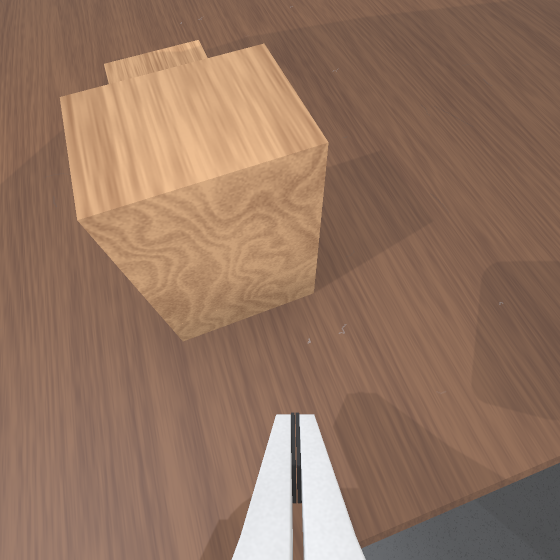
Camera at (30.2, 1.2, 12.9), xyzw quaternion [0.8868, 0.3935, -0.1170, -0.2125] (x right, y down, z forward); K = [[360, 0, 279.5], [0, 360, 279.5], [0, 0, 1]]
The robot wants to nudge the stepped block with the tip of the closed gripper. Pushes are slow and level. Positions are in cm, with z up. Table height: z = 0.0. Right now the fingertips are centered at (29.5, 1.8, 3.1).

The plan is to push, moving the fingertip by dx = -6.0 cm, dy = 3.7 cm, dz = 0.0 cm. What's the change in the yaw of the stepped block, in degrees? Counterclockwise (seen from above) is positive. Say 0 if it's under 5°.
6

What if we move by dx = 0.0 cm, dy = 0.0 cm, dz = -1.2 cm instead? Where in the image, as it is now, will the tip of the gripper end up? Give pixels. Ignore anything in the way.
(295, 434)

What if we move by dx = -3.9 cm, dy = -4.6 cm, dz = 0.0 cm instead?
(62, 437)

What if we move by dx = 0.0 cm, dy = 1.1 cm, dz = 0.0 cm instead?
(327, 401)
